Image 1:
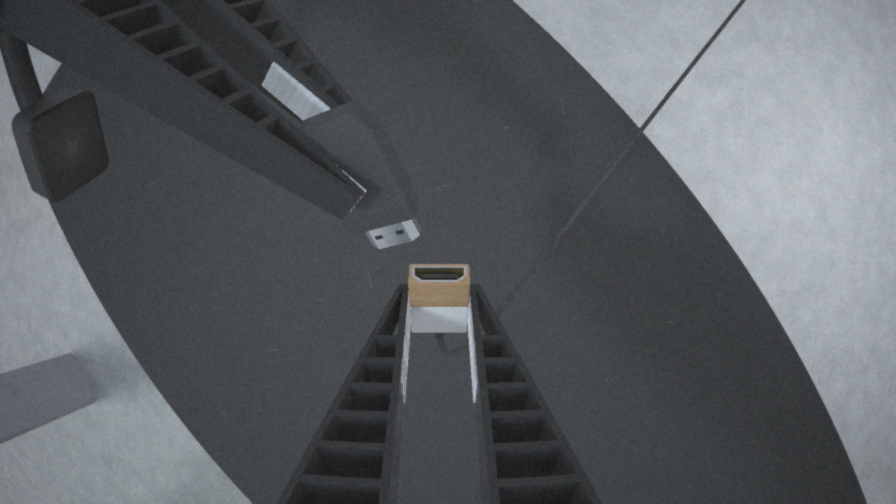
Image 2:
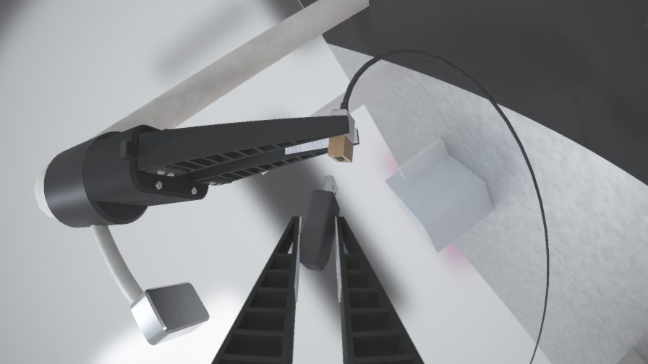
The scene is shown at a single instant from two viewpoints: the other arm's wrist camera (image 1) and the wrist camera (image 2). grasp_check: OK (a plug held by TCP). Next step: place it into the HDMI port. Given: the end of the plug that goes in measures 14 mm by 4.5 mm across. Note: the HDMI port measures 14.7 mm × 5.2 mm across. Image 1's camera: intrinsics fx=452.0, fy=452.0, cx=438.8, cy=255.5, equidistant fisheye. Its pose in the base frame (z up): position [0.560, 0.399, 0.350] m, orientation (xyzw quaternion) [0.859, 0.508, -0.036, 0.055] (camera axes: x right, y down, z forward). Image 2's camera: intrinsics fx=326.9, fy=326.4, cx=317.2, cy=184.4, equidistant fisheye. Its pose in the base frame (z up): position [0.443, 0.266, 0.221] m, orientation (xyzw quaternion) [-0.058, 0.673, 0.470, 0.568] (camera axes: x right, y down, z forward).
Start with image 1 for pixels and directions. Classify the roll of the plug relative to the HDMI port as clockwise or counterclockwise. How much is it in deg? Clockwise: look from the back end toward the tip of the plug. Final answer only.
3.6 deg clockwise
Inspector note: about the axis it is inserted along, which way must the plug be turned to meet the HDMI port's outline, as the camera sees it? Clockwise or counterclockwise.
counterclockwise
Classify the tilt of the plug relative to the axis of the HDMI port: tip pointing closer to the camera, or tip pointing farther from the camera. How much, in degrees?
0.5 deg farther
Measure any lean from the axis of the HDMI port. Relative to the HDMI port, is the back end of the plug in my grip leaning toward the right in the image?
No
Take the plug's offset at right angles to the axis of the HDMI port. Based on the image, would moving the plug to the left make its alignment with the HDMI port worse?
Yes
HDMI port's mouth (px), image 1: (439, 273)
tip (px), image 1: (396, 240)
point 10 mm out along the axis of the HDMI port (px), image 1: (439, 248)
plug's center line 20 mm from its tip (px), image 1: (364, 184)
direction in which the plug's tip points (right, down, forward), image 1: [0.35, 0.67, 0.65]
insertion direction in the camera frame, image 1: [0.00, 0.74, 0.67]
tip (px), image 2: (331, 182)
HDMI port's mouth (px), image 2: (340, 159)
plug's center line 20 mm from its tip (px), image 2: (322, 221)
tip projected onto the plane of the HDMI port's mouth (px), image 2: (333, 154)
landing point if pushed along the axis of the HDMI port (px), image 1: (399, 274)
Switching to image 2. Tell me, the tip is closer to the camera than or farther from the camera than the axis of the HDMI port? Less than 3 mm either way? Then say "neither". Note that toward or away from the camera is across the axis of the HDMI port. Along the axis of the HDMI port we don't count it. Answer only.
closer
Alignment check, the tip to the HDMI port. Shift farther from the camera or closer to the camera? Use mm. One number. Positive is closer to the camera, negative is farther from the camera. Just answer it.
-11.2
